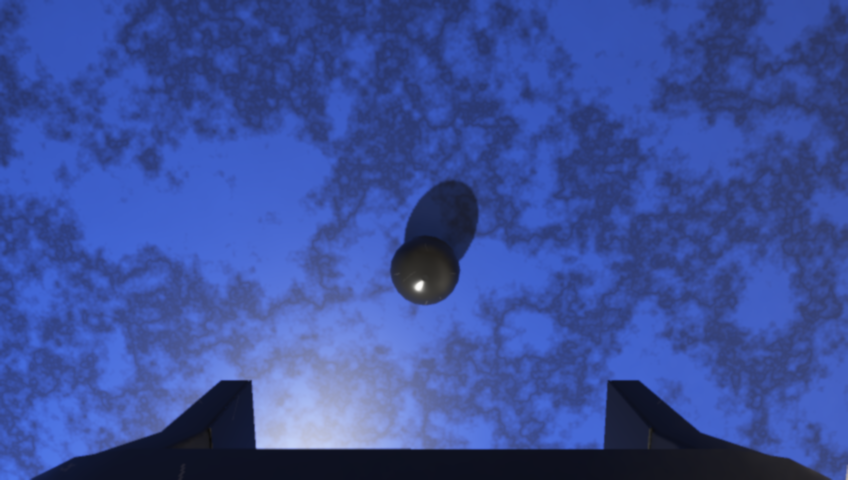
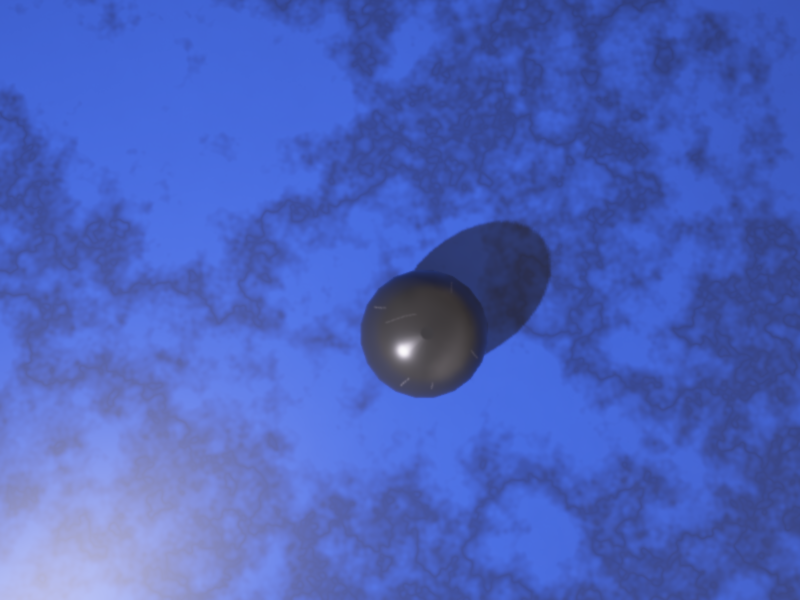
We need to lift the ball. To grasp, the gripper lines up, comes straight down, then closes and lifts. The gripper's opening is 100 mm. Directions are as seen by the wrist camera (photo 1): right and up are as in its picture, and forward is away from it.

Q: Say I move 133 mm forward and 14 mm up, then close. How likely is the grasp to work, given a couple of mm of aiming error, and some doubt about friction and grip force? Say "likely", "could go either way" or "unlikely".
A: could go either way

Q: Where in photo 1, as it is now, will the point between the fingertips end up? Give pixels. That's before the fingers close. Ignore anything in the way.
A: (425, 303)

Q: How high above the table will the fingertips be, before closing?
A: 24 mm
